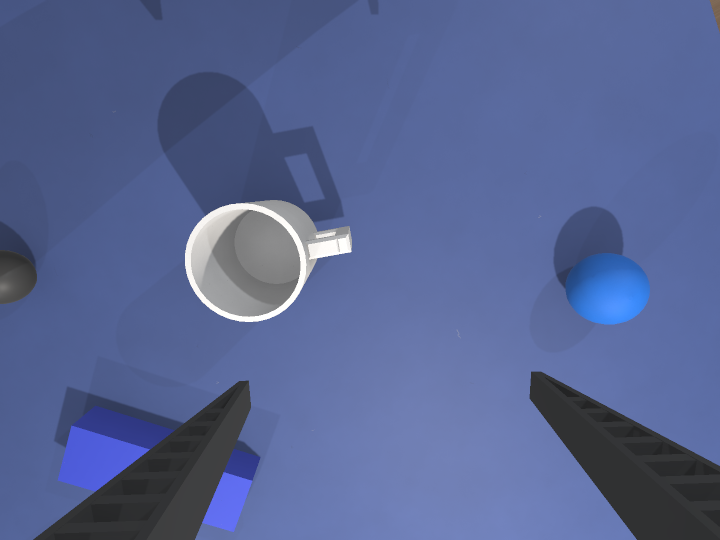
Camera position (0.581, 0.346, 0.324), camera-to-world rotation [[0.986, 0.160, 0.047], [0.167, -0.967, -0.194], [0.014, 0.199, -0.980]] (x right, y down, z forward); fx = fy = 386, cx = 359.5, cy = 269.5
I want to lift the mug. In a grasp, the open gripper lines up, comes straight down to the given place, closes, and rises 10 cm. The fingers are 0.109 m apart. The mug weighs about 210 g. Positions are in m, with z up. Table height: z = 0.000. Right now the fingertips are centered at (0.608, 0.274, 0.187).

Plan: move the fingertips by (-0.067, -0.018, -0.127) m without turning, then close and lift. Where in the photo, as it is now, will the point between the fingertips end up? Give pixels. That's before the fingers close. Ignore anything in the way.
(277, 308)

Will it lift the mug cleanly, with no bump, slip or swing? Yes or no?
No
